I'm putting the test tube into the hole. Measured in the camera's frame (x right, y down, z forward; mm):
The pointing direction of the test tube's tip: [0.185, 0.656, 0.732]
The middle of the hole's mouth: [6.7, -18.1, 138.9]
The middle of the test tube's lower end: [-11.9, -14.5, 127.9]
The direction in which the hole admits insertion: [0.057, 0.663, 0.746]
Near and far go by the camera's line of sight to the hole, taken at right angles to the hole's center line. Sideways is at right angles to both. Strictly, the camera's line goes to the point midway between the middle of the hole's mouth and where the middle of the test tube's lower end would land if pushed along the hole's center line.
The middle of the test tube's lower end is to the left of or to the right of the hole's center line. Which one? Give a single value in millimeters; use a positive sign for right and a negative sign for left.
-19
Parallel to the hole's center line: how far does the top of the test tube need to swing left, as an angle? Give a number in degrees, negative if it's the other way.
-7
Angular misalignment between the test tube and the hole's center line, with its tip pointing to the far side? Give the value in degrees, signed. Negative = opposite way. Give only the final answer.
-1
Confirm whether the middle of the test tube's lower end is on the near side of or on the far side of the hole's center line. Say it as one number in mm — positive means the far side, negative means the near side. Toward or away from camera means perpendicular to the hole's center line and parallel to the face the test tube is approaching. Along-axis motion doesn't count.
-9
